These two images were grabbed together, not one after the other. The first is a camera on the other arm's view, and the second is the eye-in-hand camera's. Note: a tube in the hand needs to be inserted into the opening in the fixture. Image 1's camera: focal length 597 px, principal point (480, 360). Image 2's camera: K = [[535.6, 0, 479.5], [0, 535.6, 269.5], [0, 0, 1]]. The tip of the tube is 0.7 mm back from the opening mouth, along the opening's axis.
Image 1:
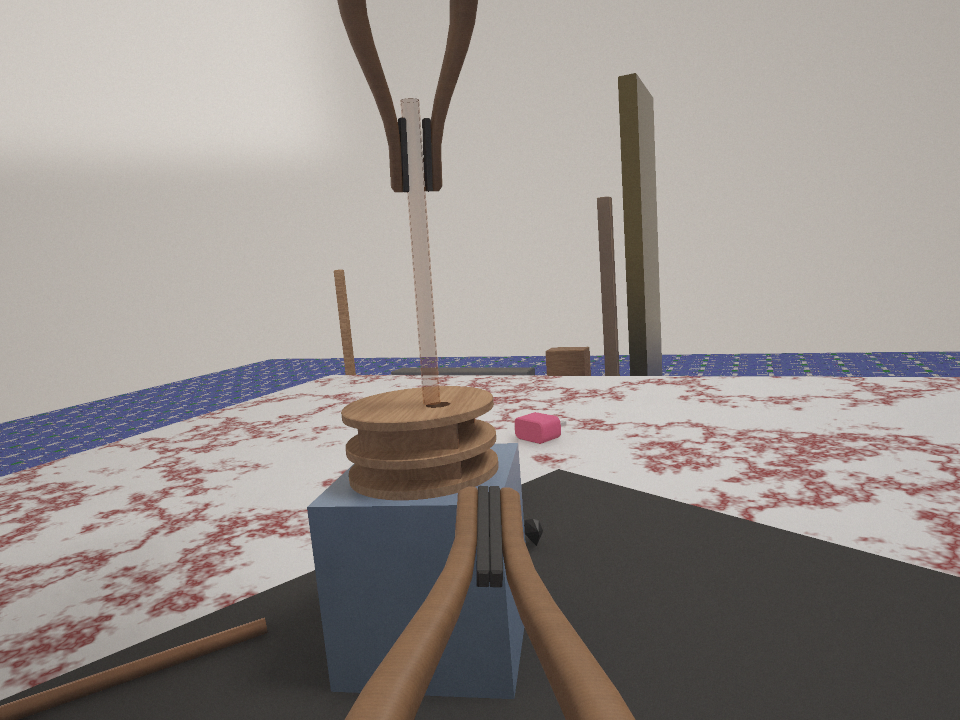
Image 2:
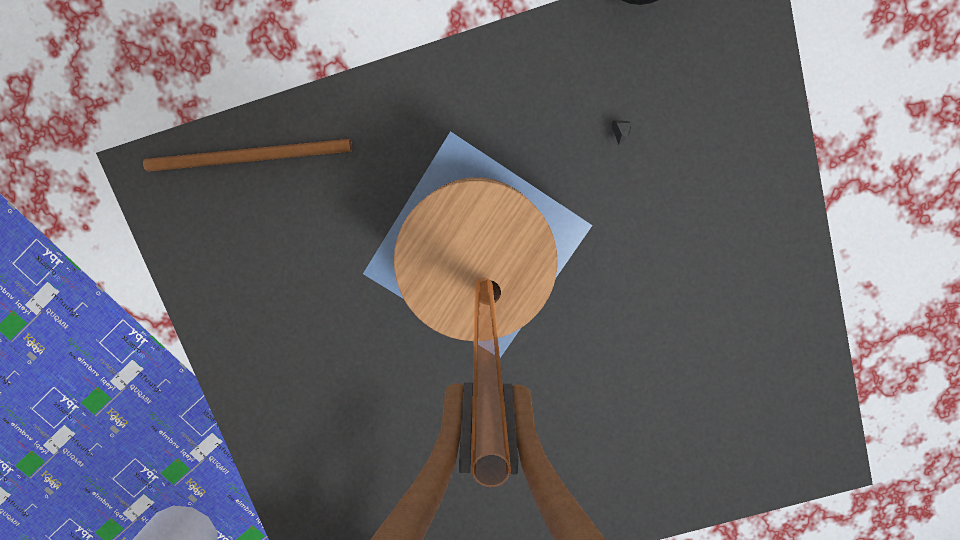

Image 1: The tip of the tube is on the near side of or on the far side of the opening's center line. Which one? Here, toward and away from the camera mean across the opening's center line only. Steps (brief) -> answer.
Image 1: tip at (431, 402), opening at (438, 404)
Image 2: tip at (483, 286), opening at (488, 292)
Let g be the gap along the axis, d the offset away from image 1's camera, and s the offset to the right in image 1
s ≈ -2.8 mm
In image 1 it looks 1.1 mm out along the axis: 0.98 g + 0.22 d = 1.1
In image 2 it looks -2.7 mm out along the axis: 0.25 g - 0.9 d + 0.35 s = -2.7
Solving: g = 0.7 mm, d = 2.1 mm
Final answer: far side
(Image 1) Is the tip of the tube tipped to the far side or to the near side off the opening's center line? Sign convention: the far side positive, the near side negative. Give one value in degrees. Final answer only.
2
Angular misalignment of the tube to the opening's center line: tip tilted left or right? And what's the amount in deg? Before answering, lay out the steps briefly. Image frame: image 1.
Tip at (431, 402)
50 mm back along its center line: (423, 292)
If it were straight, that would be at (421, 292)
The difference has a component of 2.3 px right
At about 2.28 px/mm, that's 2.3 / 2.28 = 1.0 mm
Its back end leans asin(1.0 / 50) = 1° that way, so its tip points left
Final answer: 1° left
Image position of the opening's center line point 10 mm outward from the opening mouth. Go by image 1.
(436, 383)
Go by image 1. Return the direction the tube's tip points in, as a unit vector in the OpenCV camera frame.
[0.06, 0.98, 0.19]
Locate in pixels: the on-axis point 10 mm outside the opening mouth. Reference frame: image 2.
(488, 298)
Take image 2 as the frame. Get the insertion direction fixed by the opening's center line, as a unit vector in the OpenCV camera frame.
[0.00, -0.21, 0.98]
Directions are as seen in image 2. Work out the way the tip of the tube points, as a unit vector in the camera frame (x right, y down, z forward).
[0.00, -0.25, 0.97]
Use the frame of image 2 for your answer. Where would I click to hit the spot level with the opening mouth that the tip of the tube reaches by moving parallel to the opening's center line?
(483, 286)
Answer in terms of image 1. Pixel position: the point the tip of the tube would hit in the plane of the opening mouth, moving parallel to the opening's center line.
(431, 404)
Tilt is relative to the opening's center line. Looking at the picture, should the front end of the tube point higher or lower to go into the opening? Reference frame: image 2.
lower
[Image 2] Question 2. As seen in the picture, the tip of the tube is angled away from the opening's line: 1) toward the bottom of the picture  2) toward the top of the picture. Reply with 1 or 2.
2
